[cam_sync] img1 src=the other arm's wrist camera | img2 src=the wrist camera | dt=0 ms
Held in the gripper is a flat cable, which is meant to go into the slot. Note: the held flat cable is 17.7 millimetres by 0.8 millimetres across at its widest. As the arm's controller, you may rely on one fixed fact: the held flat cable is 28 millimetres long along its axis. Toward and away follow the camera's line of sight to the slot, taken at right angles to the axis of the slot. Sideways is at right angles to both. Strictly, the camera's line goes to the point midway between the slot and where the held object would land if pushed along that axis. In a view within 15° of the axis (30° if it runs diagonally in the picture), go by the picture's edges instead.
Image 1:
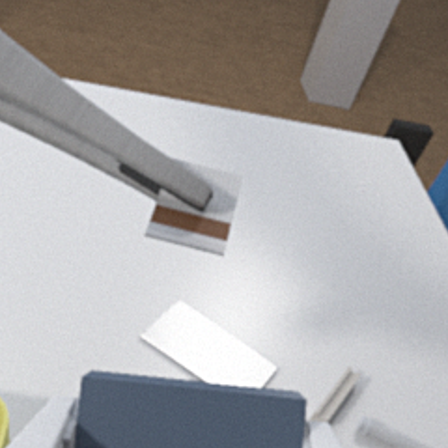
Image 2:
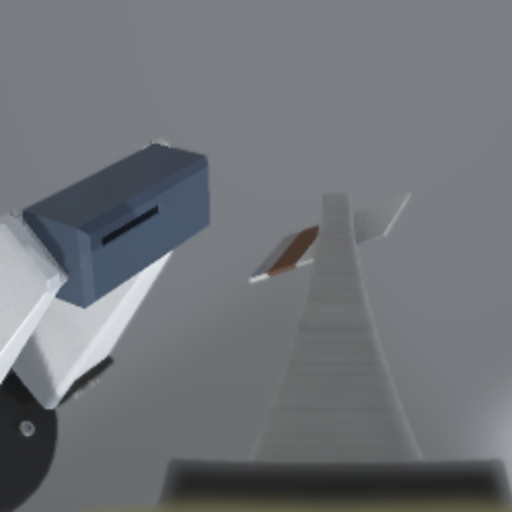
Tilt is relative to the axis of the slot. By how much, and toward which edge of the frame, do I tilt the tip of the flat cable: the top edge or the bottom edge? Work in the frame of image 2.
28.4° toward the top edge
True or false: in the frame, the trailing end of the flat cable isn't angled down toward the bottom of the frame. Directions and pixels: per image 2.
True
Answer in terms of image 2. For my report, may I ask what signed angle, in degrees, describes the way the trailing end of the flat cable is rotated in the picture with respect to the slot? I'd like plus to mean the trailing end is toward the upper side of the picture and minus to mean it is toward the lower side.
+28.4°
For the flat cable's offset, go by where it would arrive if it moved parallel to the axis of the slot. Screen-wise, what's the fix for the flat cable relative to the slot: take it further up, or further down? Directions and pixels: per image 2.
Take it further down on the screen.
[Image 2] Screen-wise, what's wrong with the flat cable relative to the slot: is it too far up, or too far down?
It's too far up on the screen.
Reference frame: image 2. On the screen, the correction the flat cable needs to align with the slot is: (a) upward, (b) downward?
(b) downward
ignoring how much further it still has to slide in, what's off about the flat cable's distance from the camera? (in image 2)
it's too far
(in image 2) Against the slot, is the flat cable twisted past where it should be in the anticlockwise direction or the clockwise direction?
anticlockwise
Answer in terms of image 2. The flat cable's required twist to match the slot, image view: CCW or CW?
CW
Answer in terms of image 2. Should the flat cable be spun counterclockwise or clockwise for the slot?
Clockwise
